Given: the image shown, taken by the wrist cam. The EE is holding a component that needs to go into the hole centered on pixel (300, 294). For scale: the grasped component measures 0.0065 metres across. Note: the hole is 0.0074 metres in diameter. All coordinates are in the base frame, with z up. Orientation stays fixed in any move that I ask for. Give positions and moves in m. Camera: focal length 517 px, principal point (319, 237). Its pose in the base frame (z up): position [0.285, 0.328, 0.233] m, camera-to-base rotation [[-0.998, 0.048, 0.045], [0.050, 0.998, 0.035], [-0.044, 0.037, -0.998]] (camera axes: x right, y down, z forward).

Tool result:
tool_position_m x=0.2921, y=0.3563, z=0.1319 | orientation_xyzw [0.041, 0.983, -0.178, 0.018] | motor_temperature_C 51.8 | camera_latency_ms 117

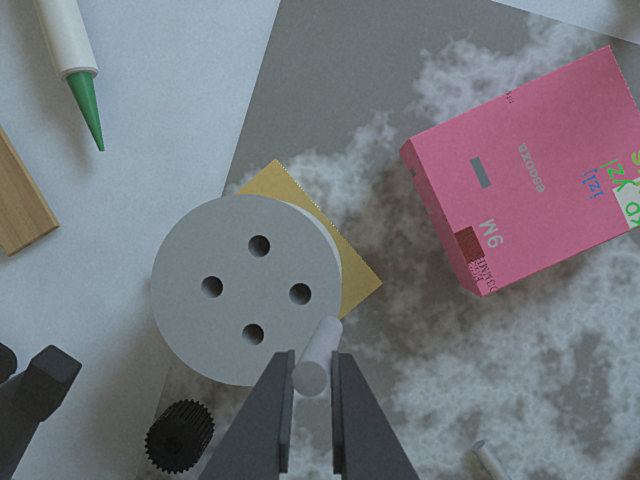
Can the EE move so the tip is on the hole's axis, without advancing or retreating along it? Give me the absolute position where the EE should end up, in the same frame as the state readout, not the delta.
x=0.3024, y=0.3516, z=0.1319
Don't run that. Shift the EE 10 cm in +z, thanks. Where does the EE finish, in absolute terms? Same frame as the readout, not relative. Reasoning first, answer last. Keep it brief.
Now at x=0.2921, y=0.3563, z=0.1319
Move by x=0.0000, y=0.0000, z=0.1000
x: 0.2921 + 0.0000 = 0.2921
y: 0.3563 + 0.0000 = 0.3563
z: 0.1319 + 0.1000 = 0.2319
Answer: x=0.2921, y=0.3563, z=0.2319
